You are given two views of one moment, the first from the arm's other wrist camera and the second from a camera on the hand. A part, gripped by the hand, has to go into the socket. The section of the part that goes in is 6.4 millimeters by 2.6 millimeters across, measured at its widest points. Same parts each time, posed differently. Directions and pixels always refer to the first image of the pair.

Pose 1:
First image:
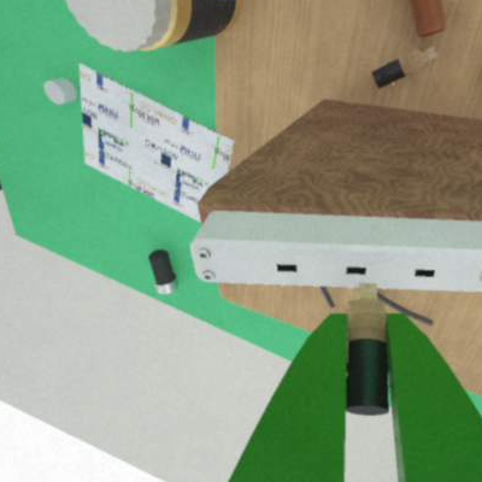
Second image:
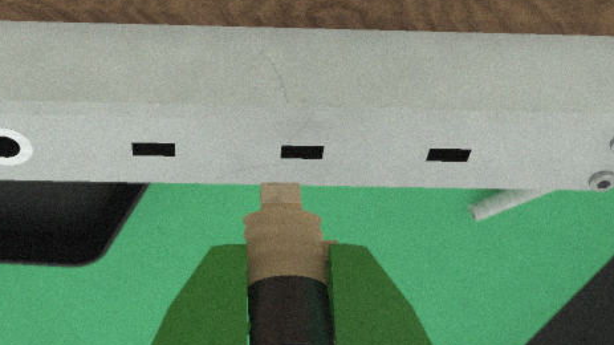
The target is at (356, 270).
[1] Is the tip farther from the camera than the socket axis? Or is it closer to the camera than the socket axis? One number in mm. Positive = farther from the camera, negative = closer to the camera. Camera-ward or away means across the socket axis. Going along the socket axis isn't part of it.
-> 0

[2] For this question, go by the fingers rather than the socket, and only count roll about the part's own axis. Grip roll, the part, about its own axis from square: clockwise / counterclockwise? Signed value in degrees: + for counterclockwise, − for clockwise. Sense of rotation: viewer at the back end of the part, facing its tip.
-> -2.5

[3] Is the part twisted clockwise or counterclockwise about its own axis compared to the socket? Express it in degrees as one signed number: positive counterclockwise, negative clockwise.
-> -0.4

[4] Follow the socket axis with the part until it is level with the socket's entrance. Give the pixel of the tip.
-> (367, 270)

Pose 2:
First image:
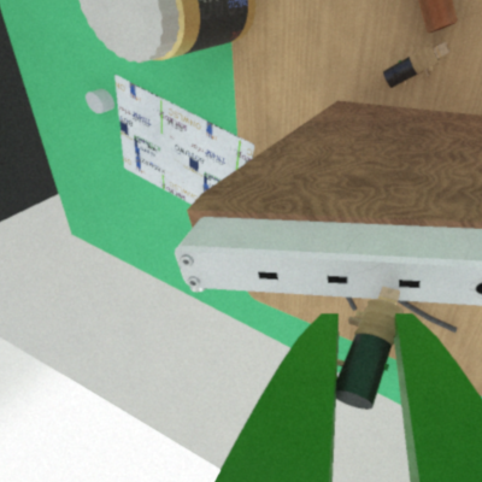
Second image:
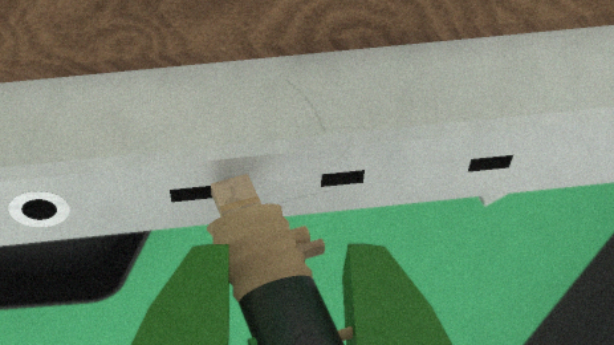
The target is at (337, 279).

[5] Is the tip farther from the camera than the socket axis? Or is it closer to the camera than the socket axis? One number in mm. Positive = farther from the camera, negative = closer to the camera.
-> 1

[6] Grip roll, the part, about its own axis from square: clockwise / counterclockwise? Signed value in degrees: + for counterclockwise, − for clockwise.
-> 0.7

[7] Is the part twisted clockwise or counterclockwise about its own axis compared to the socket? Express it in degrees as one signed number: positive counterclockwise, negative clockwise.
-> -1.1

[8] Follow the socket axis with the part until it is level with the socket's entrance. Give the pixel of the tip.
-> (391, 289)

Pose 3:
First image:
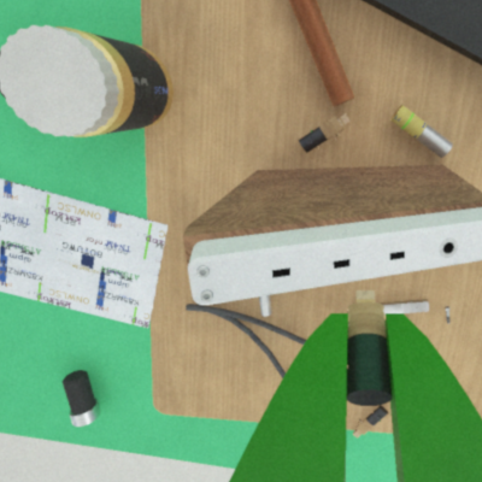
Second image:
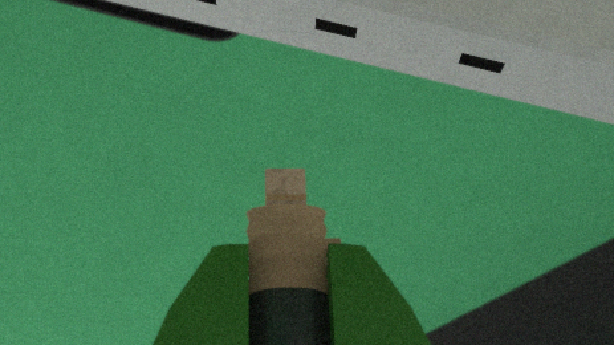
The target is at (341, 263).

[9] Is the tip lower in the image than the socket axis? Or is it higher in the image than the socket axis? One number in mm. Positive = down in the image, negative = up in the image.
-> -1

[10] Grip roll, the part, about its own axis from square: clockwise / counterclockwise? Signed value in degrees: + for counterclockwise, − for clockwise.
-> 0.8

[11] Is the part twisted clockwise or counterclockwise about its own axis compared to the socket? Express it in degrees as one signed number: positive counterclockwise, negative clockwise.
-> 0.8

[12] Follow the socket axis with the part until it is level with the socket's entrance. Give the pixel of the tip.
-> (344, 262)

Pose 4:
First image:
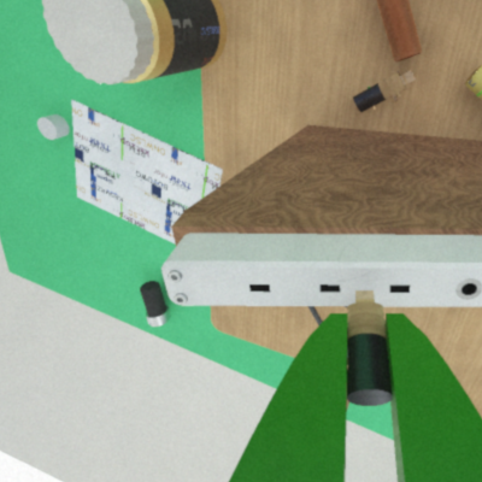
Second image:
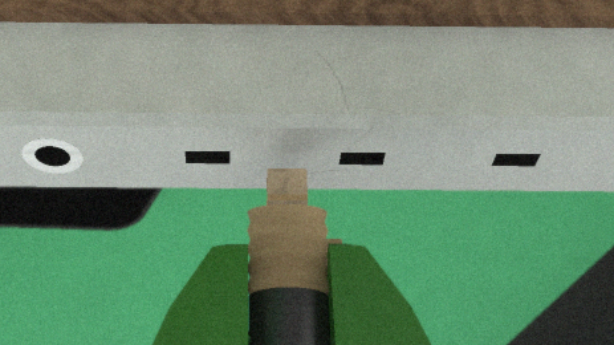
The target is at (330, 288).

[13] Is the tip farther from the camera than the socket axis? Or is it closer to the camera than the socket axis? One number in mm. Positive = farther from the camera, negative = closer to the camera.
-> 0

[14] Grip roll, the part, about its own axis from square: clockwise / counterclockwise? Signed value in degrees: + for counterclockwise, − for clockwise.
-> 0.0

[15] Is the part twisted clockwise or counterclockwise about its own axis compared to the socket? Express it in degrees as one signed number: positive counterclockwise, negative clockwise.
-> 0.6

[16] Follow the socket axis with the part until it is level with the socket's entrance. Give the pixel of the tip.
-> (364, 288)
